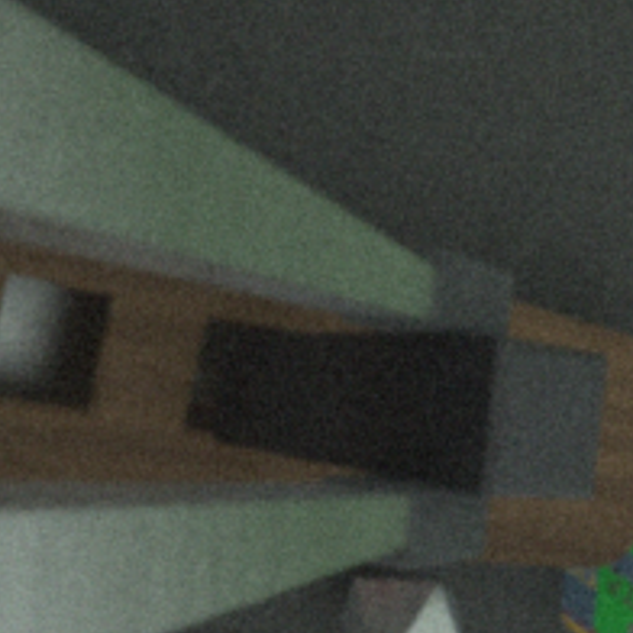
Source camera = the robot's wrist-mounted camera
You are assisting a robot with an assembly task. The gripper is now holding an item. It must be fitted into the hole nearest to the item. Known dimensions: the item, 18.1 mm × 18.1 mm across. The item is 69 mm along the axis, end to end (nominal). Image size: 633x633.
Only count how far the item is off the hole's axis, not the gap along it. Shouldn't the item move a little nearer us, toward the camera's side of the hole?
Yes

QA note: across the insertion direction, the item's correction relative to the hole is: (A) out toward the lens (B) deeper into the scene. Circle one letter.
A

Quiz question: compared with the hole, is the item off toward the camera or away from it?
Away from it

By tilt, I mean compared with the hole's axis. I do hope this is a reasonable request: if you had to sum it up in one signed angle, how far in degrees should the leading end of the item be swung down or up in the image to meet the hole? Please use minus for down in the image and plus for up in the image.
+7.4°

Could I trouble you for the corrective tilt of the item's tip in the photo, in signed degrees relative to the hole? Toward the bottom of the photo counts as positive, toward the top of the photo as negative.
-7.4°

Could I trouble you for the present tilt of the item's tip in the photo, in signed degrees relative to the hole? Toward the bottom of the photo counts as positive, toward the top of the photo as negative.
+7.4°

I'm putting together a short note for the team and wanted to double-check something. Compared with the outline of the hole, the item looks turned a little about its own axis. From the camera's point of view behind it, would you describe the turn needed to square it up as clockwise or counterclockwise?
Clockwise

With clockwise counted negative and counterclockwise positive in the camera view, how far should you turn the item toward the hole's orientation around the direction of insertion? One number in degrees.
-3.4°
